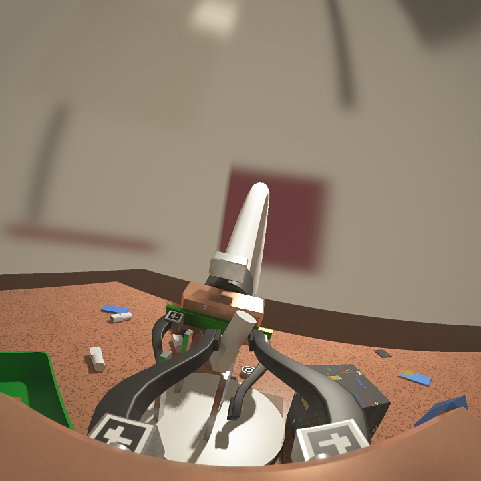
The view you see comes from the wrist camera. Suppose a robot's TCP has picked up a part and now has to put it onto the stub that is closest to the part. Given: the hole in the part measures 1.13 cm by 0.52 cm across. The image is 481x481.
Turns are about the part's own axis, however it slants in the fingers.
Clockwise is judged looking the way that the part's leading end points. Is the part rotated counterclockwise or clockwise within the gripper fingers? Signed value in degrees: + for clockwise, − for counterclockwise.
-21

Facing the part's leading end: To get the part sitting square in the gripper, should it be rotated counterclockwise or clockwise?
Counterclockwise

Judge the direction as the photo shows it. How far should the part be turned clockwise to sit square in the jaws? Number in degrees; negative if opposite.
21
